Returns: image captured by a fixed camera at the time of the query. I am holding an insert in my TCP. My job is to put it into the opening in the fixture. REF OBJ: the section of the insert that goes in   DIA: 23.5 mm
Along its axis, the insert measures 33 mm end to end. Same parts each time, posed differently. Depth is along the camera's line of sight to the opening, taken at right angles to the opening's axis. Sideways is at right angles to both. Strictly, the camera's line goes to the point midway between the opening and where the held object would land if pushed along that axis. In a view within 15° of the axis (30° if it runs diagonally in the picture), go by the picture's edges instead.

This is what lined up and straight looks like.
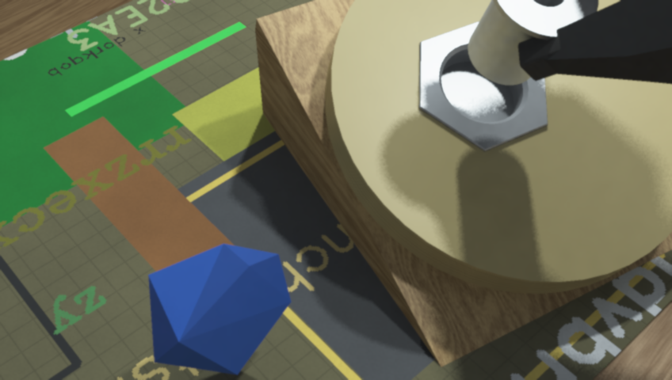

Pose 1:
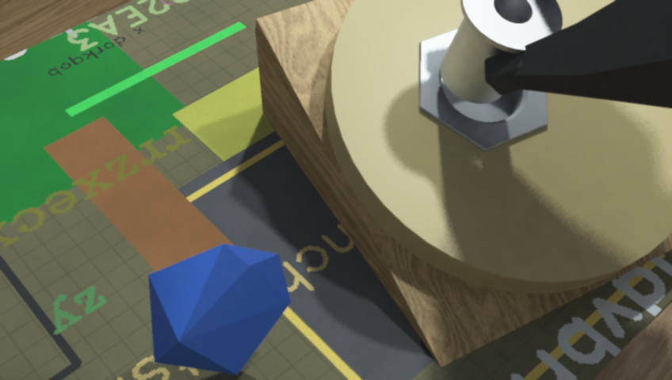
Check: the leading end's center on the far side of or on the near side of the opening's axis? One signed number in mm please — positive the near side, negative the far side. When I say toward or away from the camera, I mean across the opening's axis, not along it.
3.1

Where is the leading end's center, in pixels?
(473, 75)

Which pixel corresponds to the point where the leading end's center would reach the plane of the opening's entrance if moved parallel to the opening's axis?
(469, 82)

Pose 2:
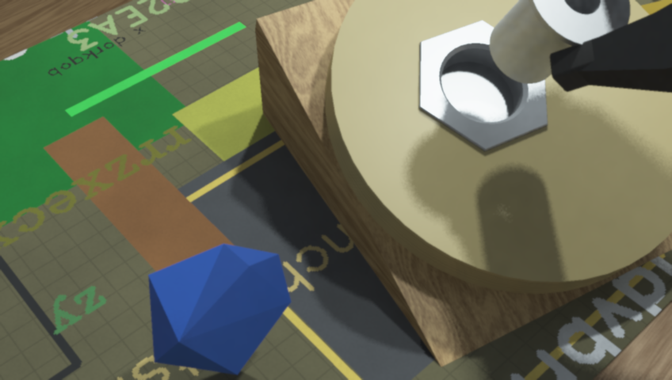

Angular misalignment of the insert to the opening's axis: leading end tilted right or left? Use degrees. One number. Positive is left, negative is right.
7.6

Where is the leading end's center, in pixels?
(522, 50)

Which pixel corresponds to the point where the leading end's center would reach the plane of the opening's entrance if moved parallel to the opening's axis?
(499, 83)
